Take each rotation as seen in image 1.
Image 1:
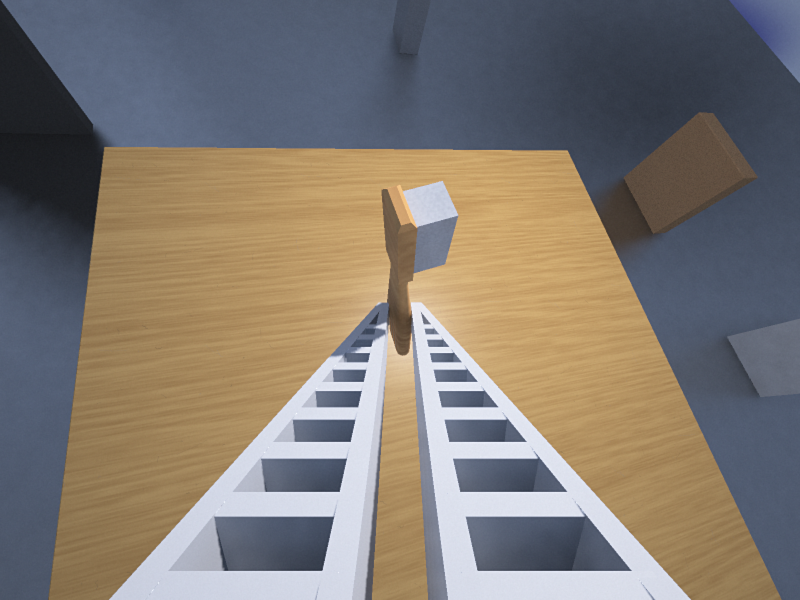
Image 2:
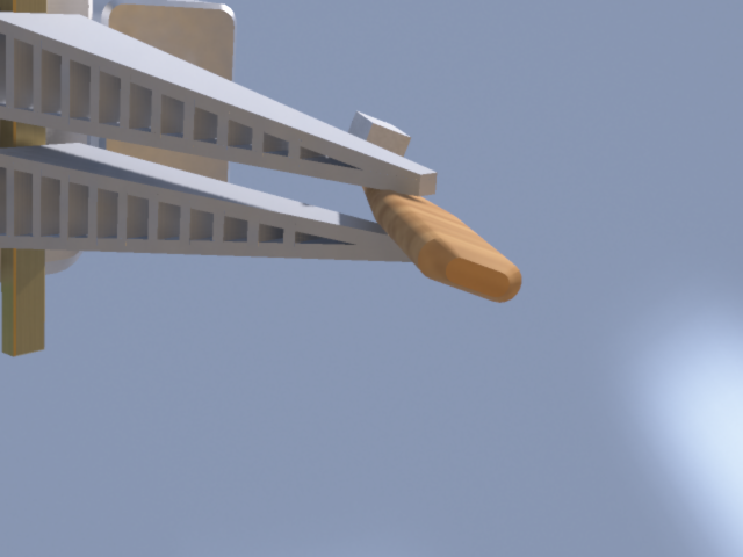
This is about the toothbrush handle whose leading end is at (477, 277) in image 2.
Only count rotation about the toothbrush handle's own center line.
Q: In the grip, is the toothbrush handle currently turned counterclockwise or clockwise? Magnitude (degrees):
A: counterclockwise, 18 degrees

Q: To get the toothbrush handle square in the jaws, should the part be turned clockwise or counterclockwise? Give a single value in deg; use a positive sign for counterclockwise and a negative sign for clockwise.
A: -18
